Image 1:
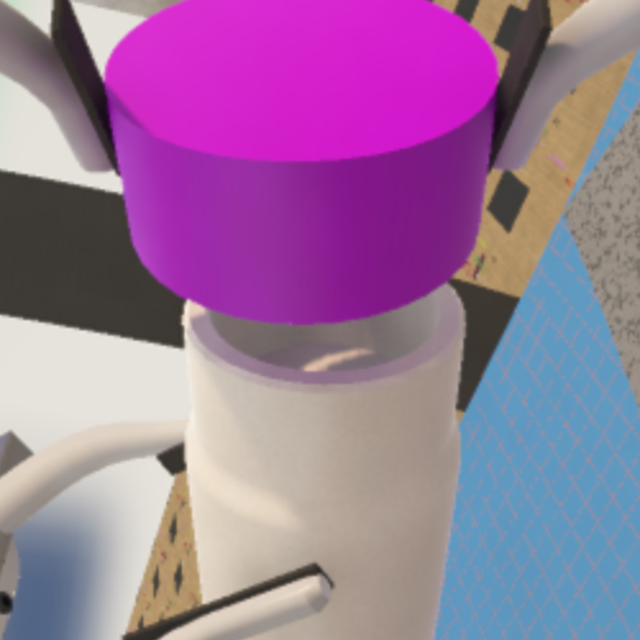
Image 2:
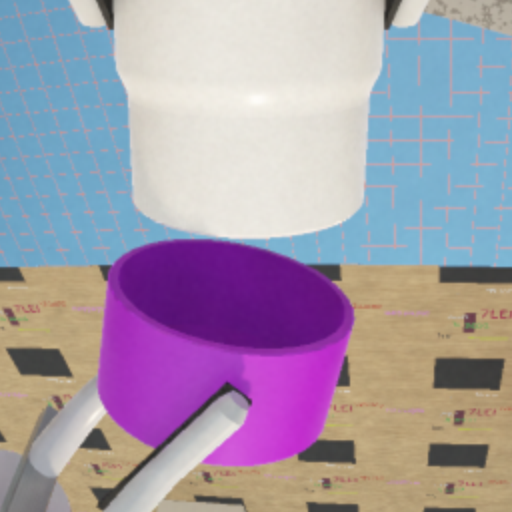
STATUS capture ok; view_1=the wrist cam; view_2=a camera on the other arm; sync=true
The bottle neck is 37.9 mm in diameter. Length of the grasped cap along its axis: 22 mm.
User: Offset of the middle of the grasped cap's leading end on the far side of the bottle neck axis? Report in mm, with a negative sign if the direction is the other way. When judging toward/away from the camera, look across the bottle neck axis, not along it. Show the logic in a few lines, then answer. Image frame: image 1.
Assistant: Image 1: leading end at [304, 208], bottle neck at [324, 304]
Image 2: leading end at [233, 288], bottle neck at [248, 197]
Let g be the gap along the axis, d the offset away from image 1's camera, and s the offset to the right in image 1
s ≈ -2.5 mm
In image 1 it looks 12.0 mm out along the axis: 0.85 g + 0.53 d + 0.01 s = 12.0
In image 2 it looks -2.6 mm across the axis (right is positive): 1.0 d + 0.01 s = -2.6
Solving: g = 15.8 mm, d = -2.6 mm
=> -2.6
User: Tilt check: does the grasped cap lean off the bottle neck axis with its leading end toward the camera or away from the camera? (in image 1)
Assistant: away
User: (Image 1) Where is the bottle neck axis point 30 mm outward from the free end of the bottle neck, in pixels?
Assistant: [324, 94]
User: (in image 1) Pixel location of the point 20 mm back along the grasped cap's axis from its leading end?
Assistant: [300, 67]
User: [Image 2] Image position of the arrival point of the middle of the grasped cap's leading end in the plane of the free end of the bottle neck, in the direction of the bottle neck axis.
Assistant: [232, 202]
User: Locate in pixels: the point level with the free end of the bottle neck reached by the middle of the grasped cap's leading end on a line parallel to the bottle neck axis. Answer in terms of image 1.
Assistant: [305, 314]
